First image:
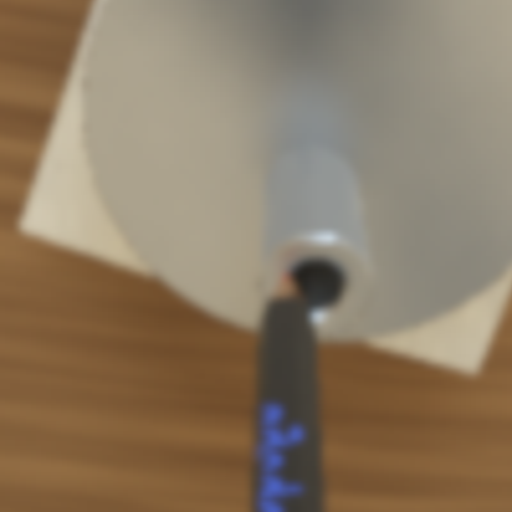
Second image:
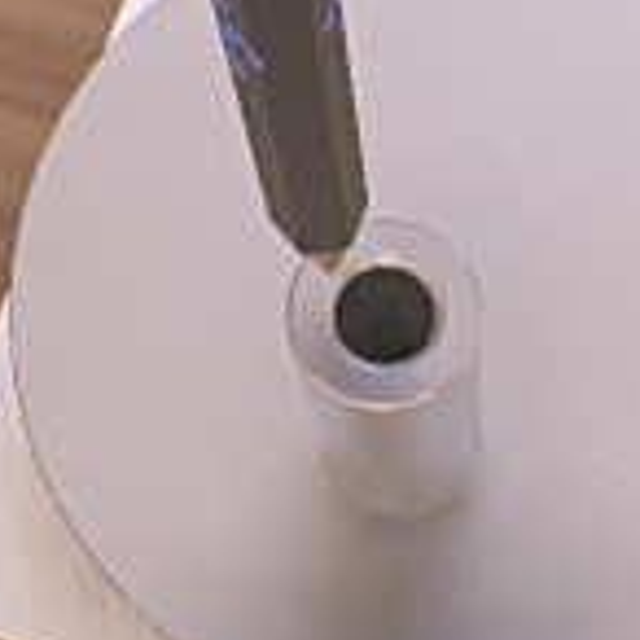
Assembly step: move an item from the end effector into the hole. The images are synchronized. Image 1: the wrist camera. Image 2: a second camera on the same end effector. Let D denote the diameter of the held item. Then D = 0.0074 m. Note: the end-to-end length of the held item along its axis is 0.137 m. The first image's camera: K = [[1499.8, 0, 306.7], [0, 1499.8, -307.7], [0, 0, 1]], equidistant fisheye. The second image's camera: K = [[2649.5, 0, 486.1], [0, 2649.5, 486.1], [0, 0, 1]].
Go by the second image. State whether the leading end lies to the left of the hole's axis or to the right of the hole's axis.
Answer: left
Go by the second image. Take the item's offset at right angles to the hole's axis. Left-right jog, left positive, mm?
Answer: -4 mm
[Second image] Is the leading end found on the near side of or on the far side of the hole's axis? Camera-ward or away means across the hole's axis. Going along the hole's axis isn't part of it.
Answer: far side
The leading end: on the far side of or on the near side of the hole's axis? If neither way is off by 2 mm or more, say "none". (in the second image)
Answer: far side
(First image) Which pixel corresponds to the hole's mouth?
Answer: (316, 287)
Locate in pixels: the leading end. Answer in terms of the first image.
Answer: (286, 276)
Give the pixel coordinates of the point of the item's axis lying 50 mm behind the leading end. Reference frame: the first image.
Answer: (287, 442)
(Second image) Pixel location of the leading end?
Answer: (331, 270)
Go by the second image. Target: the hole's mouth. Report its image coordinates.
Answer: (384, 312)
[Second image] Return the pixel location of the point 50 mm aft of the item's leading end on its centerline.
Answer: (283, 35)
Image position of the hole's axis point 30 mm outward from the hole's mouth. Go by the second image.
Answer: (367, 195)
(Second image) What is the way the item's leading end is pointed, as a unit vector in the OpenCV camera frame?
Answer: [0.00, 0.20, 0.98]
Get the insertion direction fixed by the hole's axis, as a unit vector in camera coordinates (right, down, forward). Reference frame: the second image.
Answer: [0.00, 0.20, 0.98]
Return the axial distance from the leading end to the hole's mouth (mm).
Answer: 3 mm
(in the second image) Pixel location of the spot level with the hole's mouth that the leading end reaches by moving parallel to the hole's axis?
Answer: (333, 279)
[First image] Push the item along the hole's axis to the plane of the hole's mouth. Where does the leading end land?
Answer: (286, 269)
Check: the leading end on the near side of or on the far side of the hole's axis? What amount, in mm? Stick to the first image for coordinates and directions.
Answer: near side, 3 mm
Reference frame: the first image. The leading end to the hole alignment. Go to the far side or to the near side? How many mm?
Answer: far side, 3 mm
